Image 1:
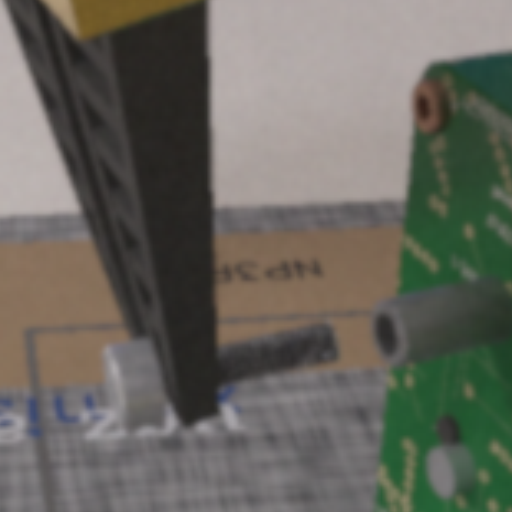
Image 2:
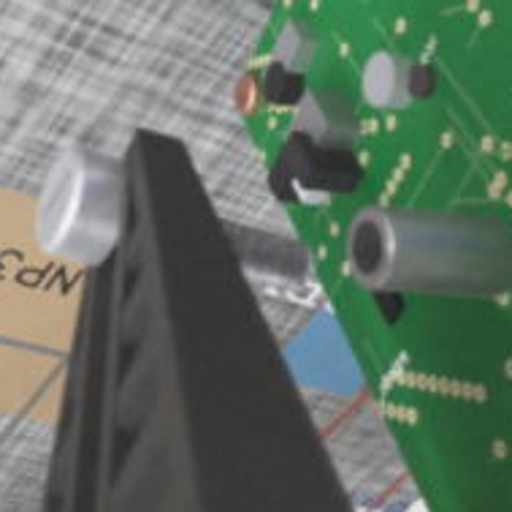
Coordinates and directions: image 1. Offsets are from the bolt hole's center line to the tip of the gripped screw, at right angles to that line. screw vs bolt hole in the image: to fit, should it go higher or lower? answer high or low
low

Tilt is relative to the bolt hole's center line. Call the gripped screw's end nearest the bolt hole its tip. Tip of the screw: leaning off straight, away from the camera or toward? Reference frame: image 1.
Toward

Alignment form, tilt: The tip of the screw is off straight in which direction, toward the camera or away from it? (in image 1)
The tip is off straight by 11° toward the camera.

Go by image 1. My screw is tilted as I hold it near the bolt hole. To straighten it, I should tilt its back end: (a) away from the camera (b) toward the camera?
b

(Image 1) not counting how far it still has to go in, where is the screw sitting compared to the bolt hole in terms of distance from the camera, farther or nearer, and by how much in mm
nearer, 2.2 mm

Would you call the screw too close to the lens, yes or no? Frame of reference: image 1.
Yes

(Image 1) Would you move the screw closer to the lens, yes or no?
No
